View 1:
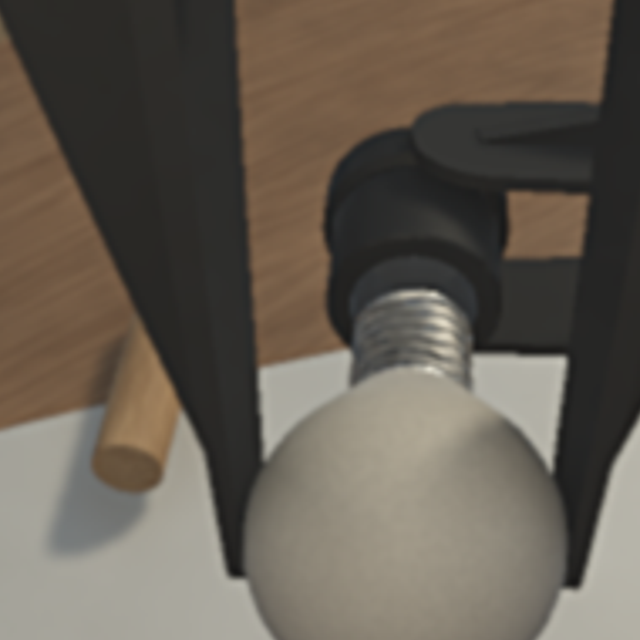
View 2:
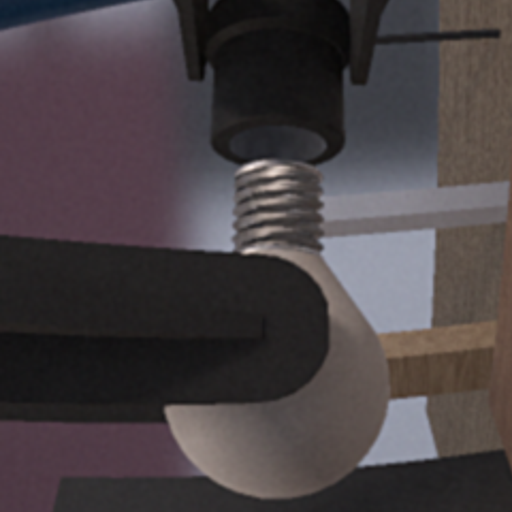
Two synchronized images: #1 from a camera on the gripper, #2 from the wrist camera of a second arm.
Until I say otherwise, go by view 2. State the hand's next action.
It's lined up and straight, so push it straight in.

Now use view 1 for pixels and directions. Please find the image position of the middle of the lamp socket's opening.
(413, 307)

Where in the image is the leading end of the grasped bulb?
(412, 334)

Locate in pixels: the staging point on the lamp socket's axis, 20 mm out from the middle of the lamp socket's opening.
(409, 422)

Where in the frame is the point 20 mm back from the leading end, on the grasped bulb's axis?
(408, 455)

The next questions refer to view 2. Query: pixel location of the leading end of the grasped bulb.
(278, 175)

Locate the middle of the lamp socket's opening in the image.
(277, 146)

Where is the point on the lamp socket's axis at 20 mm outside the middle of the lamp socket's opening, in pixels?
(276, 270)

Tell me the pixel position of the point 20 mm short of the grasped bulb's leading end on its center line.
(277, 302)

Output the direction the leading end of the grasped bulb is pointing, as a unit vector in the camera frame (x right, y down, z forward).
[0.01, -0.89, 0.45]

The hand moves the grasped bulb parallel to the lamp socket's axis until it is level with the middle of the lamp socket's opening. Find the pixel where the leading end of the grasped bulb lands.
(278, 146)

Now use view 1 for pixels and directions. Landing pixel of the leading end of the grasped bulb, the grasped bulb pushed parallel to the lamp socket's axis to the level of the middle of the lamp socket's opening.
(413, 308)
